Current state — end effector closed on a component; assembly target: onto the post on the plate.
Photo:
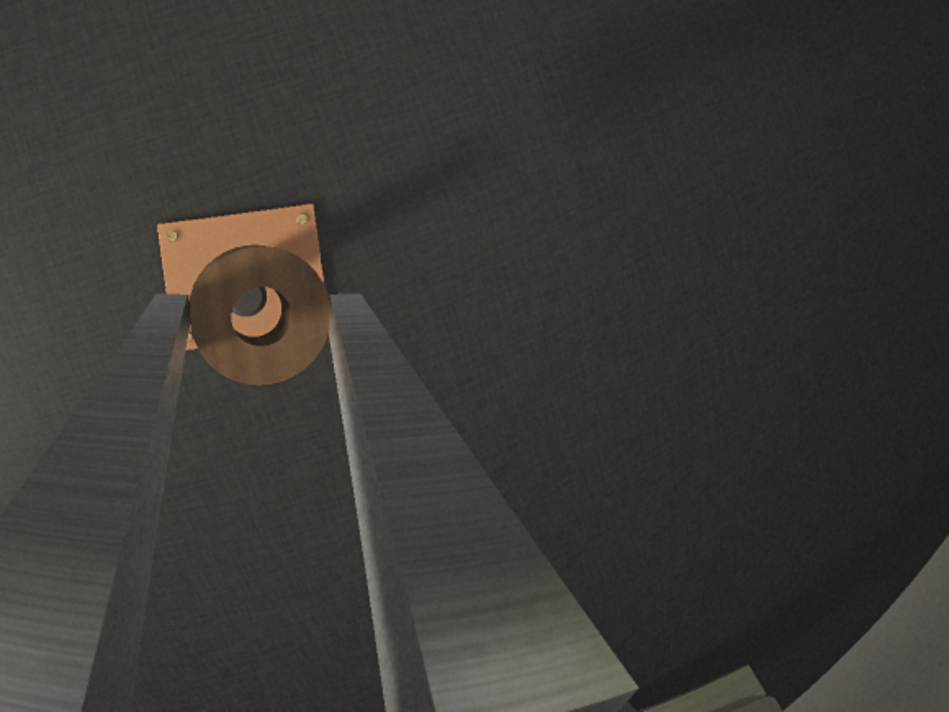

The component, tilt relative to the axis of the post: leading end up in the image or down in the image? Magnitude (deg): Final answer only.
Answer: Down, 1°
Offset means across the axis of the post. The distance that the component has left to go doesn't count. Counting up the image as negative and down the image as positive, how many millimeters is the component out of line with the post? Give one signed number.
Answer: -1.4 mm
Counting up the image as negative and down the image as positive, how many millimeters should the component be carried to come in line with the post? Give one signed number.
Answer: +1.4 mm
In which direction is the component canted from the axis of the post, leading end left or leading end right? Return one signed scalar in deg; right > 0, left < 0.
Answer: -6
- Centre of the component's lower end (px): (254, 309)
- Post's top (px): (246, 297)
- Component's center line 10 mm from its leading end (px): (259, 314)
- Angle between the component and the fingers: 24°
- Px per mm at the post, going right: 3.3
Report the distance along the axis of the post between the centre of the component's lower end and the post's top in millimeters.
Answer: Unclear from nearly end-on: roughly 23 to 43 mm. A side view would settle it.
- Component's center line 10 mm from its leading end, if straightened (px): (255, 315)
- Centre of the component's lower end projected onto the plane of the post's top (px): (251, 292)
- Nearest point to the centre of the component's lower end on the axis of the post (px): (247, 314)
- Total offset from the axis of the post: 2.1 mm
